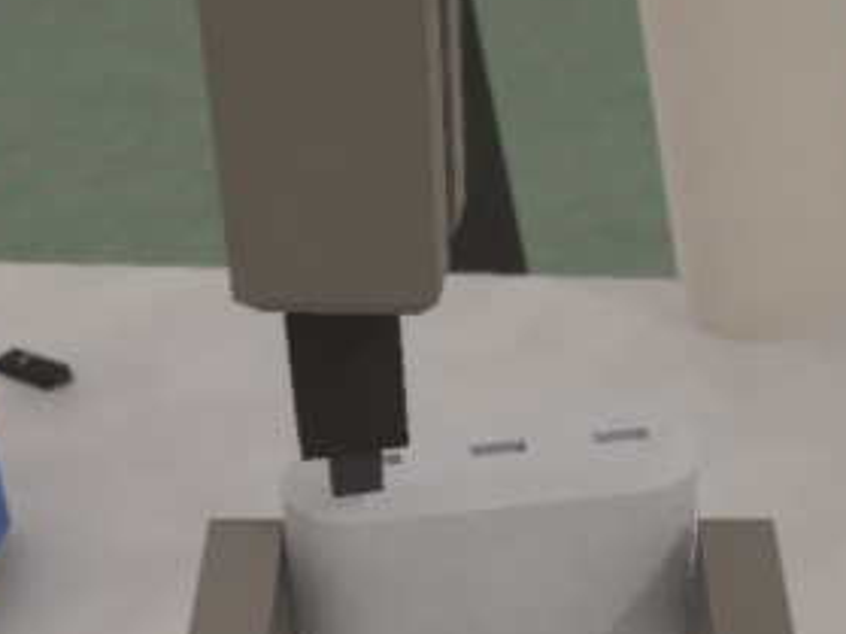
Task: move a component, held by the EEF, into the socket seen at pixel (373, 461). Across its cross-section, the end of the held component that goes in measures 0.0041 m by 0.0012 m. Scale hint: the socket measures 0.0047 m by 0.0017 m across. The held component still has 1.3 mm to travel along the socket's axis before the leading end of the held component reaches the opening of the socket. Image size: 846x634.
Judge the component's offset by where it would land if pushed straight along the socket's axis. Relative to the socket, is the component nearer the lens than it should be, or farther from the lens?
Nearer

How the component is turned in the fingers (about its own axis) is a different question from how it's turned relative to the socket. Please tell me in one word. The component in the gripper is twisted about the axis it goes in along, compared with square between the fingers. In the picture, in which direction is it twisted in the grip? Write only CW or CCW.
CCW

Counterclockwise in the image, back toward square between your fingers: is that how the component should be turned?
No

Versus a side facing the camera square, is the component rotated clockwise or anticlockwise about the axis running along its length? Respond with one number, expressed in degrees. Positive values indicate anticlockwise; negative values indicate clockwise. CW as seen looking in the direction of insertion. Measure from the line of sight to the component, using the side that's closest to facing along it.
5

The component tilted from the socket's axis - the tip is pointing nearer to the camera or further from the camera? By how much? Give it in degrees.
1° further

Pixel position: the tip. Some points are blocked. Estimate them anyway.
[357, 490]

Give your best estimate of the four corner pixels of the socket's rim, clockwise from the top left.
[343, 458], [400, 453], [402, 463], [346, 469]

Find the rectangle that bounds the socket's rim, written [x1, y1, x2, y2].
[343, 453, 402, 469]

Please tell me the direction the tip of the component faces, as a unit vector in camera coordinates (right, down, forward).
[0.03, 0.78, 0.63]

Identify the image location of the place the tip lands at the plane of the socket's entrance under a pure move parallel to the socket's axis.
[358, 505]
